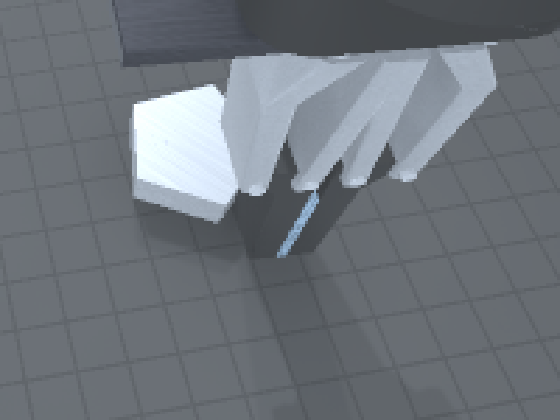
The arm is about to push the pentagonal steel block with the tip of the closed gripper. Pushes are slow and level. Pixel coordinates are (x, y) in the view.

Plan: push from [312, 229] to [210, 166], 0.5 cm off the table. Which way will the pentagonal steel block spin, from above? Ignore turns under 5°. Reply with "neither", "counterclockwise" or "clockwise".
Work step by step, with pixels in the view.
In the view, it goes mostly left.
The center of mass is at [192, 151].
The push's line passes through the center of mass.
Pushing left, through the center of mass, slides it with almost no turn.
Answer: neither
